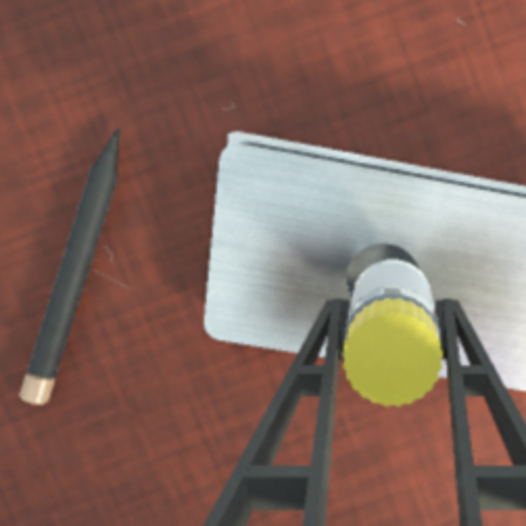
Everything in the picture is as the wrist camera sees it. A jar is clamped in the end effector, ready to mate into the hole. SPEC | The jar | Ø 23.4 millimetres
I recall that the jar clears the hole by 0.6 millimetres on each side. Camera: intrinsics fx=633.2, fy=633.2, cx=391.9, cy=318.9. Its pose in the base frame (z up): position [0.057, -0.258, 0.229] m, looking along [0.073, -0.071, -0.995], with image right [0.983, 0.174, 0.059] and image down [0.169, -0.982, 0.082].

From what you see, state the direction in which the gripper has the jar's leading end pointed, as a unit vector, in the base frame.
[0.02, 0.23, -0.97]

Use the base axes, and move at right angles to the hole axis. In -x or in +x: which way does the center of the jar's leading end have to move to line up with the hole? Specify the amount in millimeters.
2.8 mm -x

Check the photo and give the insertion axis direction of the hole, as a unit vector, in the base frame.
[0.00, 0.26, -0.97]

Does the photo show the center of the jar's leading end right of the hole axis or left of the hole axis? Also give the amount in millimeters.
2.6 mm right

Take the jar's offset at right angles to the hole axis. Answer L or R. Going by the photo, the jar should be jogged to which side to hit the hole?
L

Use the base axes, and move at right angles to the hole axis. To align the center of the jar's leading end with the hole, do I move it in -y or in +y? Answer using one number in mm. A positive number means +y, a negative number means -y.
+0.3

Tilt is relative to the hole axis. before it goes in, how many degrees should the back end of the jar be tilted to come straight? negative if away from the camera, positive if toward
-2°

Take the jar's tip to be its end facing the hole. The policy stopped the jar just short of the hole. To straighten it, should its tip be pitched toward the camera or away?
Its tip should be pitched toward the camera.

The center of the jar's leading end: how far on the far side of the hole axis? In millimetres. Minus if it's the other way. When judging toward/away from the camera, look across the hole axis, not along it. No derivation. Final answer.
+0.8

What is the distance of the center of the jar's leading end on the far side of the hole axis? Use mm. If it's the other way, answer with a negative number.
+0.8

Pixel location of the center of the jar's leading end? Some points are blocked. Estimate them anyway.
(392, 296)

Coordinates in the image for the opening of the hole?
(383, 280)

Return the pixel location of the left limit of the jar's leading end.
(360, 296)

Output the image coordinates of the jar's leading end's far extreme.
(392, 326)

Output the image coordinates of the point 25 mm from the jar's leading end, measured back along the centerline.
(392, 321)

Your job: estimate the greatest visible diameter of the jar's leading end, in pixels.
63

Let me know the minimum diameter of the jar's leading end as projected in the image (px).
61

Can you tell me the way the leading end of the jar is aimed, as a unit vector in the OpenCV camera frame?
[0.00, -0.30, 0.95]

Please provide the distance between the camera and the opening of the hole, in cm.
20.7 cm

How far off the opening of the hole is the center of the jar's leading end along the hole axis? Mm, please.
Unclear at this size: about 2 to 23 mm. A closer look would settle it.

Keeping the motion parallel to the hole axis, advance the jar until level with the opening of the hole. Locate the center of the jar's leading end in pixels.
(391, 282)
